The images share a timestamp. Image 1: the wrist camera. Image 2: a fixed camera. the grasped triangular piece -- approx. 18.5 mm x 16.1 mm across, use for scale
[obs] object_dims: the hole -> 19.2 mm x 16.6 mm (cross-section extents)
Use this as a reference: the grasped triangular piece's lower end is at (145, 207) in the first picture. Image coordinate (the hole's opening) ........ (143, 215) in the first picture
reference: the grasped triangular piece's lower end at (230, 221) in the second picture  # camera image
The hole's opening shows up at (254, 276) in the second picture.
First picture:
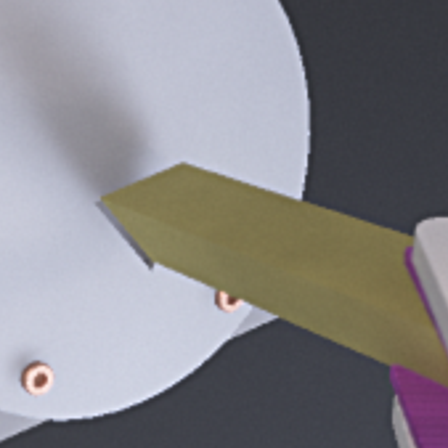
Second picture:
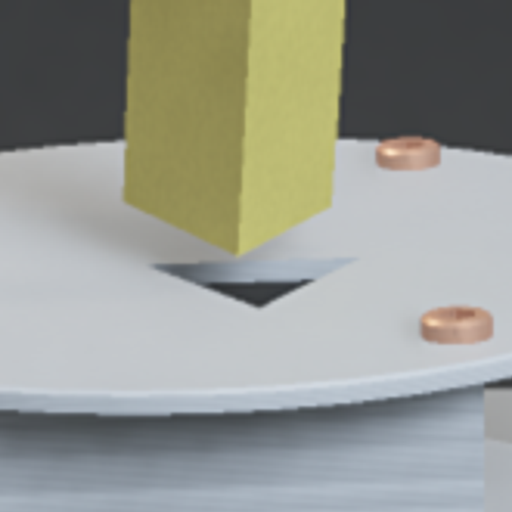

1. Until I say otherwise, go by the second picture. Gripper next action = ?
Swing the grasped triangular piece's rear end 4° left and 2° away from the camera, pivoting on its tip. Move the grasped triangular piece 2 mm right and 3 mm toward the camera. Then slide it straight in.
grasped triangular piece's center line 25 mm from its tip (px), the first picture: (243, 245)
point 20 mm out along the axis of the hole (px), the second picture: (251, 46)
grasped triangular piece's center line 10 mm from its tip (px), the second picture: (236, 108)
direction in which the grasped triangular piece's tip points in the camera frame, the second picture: [-0.02, 0.89, 0.45]
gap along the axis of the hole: 4 mm
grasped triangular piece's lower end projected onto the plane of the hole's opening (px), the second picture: (231, 268)
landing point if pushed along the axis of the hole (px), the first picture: (132, 202)

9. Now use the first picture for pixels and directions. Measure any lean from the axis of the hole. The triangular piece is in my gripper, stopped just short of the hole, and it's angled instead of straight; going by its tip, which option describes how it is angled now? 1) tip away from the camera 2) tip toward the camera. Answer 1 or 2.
2
